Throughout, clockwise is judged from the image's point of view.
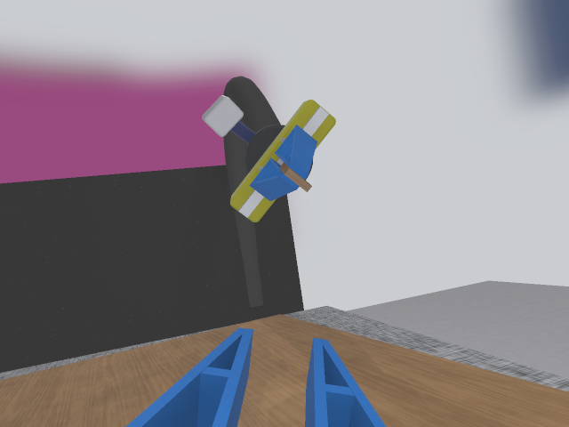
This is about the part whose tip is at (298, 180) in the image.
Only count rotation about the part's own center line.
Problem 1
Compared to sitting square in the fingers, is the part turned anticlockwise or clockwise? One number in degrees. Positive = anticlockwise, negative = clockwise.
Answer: 0

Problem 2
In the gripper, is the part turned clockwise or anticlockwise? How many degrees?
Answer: 0°
